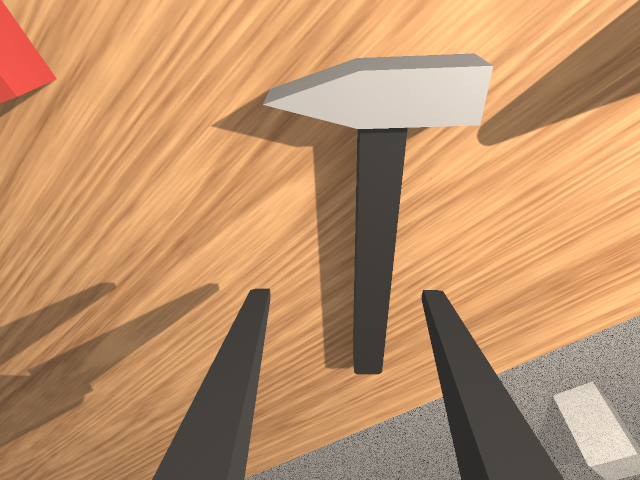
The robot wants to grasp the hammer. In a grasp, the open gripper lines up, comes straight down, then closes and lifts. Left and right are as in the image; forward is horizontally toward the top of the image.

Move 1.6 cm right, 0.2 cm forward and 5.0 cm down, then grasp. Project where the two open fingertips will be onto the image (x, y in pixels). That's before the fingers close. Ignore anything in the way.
(323, 205) and (438, 205)

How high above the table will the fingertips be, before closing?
2.2 cm

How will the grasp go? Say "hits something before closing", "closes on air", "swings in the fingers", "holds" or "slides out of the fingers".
closes on air

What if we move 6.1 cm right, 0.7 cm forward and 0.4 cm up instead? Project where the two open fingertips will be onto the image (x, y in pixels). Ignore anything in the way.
(467, 287) and (632, 288)

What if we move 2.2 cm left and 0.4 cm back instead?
(206, 299) and (353, 300)
